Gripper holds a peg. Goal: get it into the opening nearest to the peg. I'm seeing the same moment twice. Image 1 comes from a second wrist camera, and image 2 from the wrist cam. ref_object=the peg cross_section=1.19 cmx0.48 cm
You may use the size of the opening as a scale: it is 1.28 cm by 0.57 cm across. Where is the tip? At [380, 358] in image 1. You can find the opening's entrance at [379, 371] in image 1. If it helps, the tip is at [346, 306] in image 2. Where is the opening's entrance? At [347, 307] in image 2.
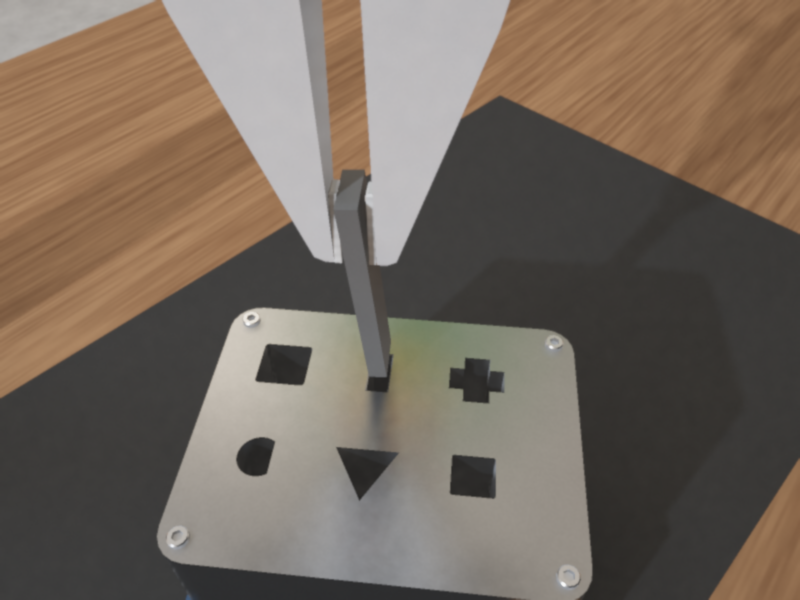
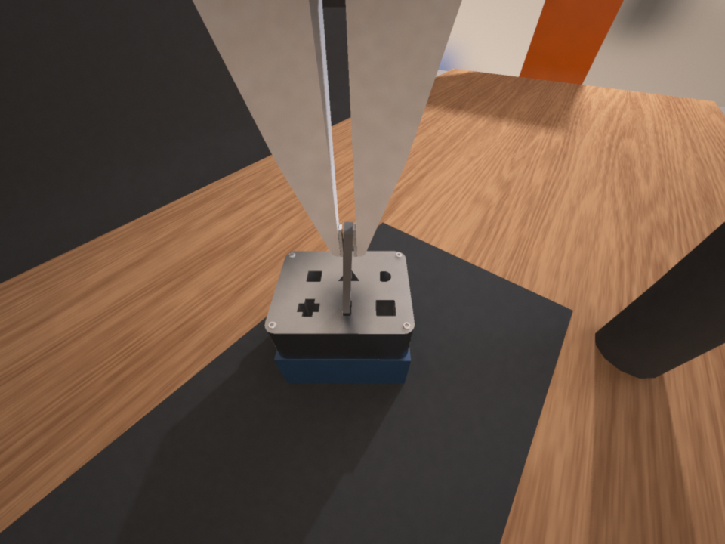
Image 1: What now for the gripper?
Tilt the peg's top 5° right and 5° farther from the camera, pivoting on its tip. Shift the peg 2 mm closer to the camera. Then guide it straight in.
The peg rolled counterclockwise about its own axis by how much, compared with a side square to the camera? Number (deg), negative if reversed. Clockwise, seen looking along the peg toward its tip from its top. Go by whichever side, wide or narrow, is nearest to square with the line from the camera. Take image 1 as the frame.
-15
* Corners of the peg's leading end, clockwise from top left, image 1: [374, 340], [391, 340], [386, 377], [368, 376]
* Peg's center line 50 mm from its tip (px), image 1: [357, 231]
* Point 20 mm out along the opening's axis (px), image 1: [377, 324]
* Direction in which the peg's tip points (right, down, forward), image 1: [0.07, 0.61, 0.79]
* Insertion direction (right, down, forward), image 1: [0.00, 0.68, 0.73]
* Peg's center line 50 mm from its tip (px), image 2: [348, 246]
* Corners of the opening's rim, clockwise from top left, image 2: [343, 300], [351, 300], [350, 315], [342, 315]
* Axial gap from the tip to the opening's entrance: 4 mm
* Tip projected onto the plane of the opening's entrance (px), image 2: [346, 309]
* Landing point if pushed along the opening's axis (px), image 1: [380, 367]
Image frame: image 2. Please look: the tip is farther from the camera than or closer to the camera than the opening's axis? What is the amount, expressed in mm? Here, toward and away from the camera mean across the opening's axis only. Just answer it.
Closer, 2 mm
